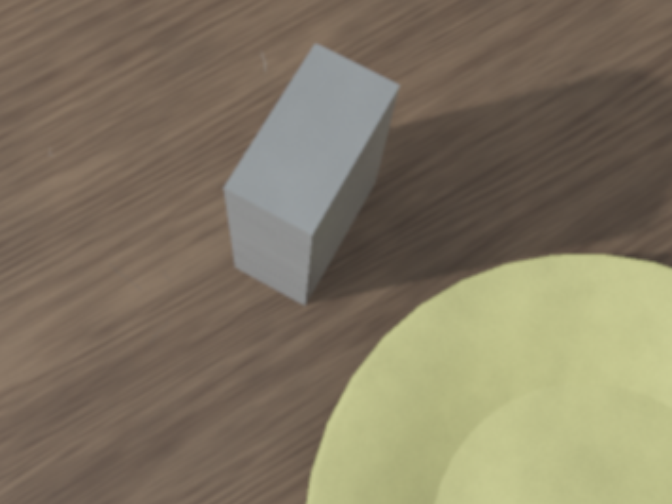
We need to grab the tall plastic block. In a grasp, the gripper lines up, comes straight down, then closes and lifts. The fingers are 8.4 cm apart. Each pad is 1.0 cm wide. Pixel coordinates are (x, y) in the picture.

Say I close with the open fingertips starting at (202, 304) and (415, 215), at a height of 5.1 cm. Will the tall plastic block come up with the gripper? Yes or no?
No
